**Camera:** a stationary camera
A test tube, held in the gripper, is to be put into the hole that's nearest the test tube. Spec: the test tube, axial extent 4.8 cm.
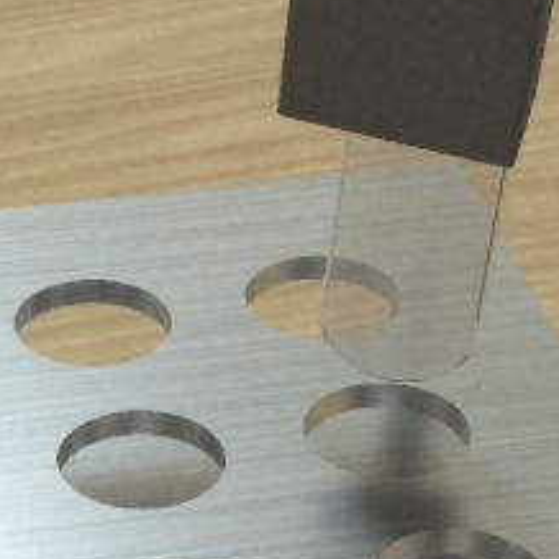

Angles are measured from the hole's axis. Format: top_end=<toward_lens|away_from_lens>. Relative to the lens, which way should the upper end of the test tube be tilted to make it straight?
top_end=away_from_lens

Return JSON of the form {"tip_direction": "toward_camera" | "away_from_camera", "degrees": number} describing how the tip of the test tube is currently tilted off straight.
{"tip_direction": "away_from_camera", "degrees": 10}

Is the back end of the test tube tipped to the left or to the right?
right

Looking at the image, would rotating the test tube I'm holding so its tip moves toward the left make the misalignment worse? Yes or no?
Yes

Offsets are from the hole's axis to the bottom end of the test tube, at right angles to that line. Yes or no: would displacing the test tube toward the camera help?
Yes
